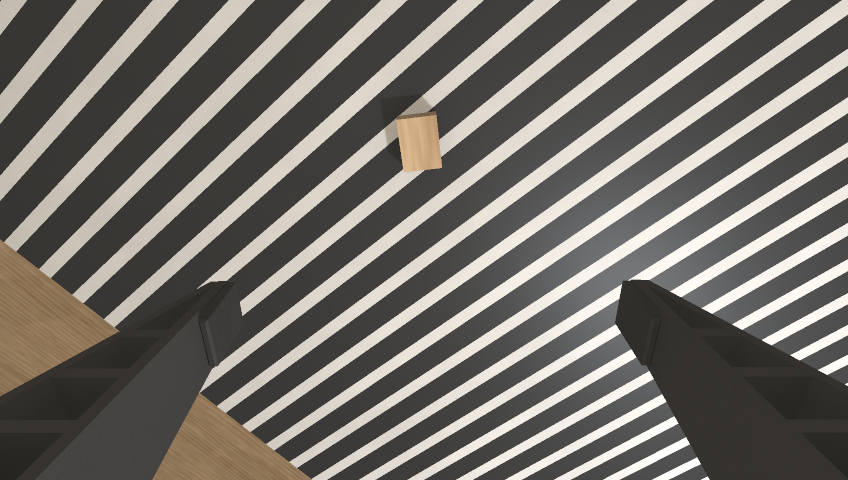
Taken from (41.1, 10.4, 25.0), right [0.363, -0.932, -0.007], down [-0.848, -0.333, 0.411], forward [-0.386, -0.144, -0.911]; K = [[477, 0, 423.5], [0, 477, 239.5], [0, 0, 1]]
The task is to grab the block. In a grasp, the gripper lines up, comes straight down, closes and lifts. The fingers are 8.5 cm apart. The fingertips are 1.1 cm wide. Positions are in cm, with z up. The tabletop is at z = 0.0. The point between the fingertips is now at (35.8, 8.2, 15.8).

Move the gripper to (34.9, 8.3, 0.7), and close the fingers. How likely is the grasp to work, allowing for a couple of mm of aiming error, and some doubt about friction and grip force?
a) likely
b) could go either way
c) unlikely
a
